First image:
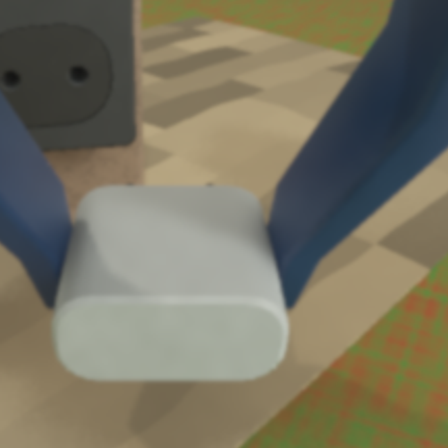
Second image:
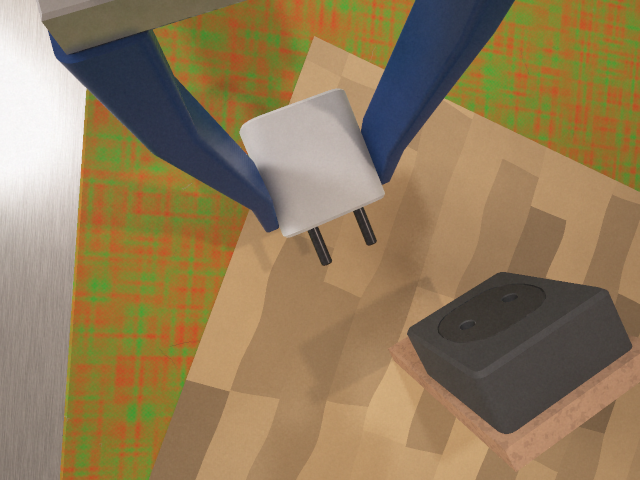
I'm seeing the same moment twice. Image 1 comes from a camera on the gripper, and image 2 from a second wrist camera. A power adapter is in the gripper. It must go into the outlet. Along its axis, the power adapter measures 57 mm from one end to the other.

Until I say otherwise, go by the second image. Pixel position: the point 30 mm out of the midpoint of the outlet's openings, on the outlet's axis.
(452, 236)
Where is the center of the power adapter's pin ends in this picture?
(350, 254)
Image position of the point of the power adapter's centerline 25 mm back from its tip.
(324, 192)
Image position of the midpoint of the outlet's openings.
(488, 310)
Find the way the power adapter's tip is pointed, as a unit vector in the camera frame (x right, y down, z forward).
[0.38, 0.92, 0.10]
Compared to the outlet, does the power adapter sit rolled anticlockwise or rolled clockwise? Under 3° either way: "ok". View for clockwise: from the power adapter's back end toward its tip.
ok
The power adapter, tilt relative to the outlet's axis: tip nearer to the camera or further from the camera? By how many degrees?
1° nearer
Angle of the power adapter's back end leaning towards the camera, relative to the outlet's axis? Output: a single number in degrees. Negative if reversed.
-1
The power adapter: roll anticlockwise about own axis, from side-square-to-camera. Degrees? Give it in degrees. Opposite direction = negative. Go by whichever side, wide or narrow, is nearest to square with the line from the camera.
13
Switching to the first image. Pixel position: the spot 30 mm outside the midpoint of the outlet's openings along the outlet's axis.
(35, 115)
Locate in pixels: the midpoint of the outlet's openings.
(44, 77)
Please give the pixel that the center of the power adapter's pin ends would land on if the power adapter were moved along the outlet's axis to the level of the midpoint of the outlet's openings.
(157, 129)
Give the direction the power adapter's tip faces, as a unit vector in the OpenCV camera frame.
[0.00, -0.67, 0.74]
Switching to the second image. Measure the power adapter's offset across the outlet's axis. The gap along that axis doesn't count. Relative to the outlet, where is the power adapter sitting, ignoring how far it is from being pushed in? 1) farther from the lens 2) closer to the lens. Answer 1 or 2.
1
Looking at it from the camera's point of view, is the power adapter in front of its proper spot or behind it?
behind
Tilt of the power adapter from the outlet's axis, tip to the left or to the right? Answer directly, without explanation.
Left
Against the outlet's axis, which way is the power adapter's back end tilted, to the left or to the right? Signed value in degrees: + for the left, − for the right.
-5
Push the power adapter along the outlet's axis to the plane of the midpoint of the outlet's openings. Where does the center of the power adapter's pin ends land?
(396, 341)
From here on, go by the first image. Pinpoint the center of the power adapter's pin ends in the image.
(169, 190)
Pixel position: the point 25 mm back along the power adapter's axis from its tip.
(169, 245)
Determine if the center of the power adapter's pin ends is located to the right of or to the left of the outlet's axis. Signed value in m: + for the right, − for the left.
0.0318
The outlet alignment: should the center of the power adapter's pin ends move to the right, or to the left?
Left
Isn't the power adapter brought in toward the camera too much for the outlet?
No
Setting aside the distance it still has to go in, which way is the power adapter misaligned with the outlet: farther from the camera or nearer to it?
Farther
